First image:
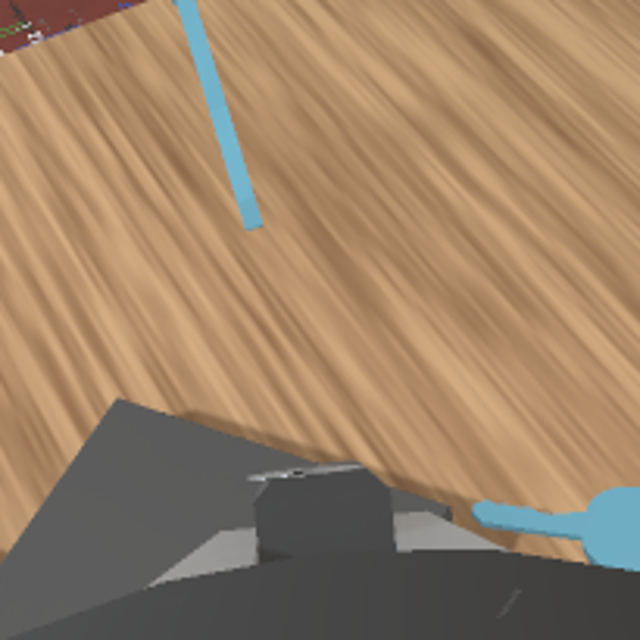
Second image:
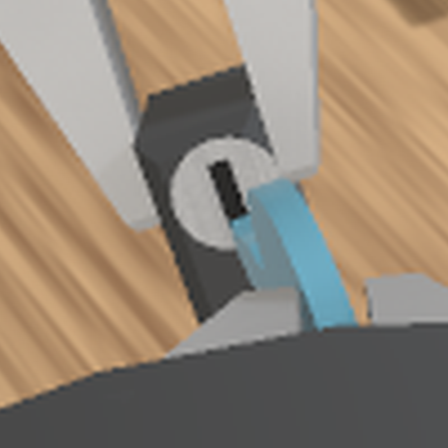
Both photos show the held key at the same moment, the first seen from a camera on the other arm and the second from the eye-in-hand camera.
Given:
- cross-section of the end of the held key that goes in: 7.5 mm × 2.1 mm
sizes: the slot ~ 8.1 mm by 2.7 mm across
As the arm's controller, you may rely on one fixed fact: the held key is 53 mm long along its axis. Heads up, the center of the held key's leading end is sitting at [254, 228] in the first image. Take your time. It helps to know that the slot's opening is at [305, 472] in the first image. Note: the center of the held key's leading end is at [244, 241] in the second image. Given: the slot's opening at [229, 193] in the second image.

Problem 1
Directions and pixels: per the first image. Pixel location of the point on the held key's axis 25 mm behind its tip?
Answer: [190, 16]
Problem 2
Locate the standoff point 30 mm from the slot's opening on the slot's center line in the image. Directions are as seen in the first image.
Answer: [279, 213]
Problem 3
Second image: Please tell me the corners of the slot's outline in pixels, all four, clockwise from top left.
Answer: [206, 165], [228, 158], [251, 221], [229, 228]
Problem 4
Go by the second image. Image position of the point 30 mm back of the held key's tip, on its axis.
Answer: [297, 302]
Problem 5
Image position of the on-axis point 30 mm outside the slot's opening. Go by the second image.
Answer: [221, 265]
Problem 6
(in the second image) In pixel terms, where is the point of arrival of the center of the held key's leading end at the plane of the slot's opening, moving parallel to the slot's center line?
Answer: [249, 175]
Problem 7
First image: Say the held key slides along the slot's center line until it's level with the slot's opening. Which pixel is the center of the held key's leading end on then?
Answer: [279, 475]
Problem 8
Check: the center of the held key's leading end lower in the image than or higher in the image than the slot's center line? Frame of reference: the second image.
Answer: Higher
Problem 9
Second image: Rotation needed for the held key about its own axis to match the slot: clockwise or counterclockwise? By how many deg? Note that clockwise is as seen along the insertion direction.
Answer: Counterclockwise, 1°
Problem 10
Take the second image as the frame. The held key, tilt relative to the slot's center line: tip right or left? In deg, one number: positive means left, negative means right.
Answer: 10
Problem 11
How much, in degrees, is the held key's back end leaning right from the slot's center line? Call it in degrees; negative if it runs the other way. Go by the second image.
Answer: 10
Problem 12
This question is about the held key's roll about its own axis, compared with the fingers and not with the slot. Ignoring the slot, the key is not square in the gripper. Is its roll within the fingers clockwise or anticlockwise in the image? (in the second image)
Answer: Anticlockwise
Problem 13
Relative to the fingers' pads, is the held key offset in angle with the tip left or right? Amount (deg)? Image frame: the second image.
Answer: Left, 10°
